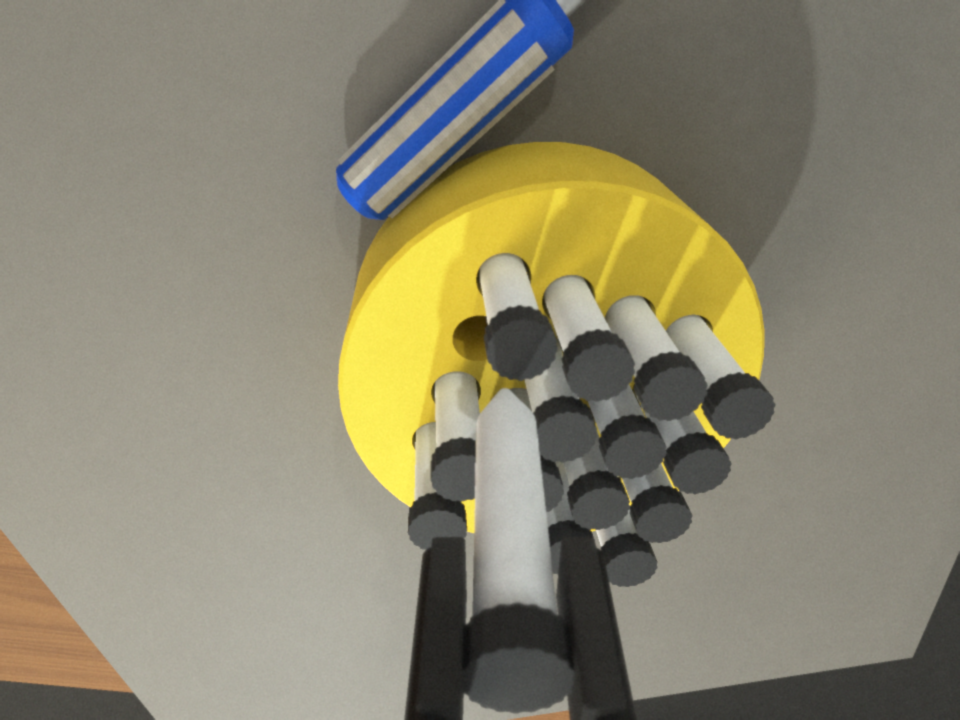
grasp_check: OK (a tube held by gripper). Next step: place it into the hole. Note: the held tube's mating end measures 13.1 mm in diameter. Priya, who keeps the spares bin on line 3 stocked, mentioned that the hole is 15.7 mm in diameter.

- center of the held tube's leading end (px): (504, 394)
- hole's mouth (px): (478, 338)
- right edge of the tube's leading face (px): (511, 393)
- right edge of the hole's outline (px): (504, 334)
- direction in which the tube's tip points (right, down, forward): [0.00, -0.54, 0.84]
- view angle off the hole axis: 30 deg
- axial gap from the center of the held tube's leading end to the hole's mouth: 39.2 mm
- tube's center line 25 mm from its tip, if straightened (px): (518, 465)
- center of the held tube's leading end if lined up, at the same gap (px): (490, 419)
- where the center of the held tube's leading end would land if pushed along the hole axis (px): (490, 316)
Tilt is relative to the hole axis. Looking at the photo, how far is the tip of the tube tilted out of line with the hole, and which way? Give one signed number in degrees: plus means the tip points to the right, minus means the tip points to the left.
5°
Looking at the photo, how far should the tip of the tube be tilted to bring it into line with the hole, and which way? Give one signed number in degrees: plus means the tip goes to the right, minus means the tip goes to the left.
-5°
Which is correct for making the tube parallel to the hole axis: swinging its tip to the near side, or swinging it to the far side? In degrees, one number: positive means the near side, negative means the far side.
+1
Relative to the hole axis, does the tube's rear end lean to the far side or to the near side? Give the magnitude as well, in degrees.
1 deg to the near side
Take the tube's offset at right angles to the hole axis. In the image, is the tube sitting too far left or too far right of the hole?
Right
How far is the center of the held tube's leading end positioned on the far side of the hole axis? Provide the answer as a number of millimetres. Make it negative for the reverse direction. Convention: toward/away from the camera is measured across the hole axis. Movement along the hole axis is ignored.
-6.9
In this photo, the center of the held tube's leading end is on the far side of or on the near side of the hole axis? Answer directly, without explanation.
near side
